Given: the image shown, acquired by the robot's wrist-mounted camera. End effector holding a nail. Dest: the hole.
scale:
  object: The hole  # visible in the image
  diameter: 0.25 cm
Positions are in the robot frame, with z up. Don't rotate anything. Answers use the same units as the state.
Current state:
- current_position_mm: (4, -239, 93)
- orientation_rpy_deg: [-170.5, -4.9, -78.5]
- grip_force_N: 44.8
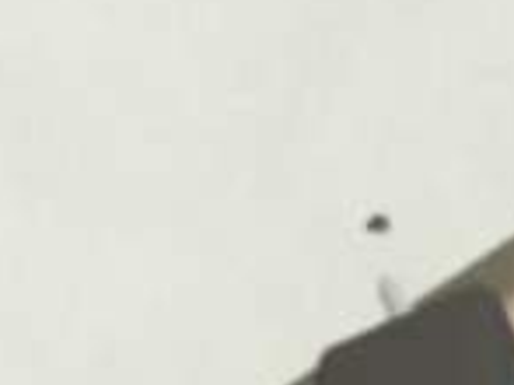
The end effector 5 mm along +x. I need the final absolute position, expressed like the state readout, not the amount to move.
(9, -239, 93)
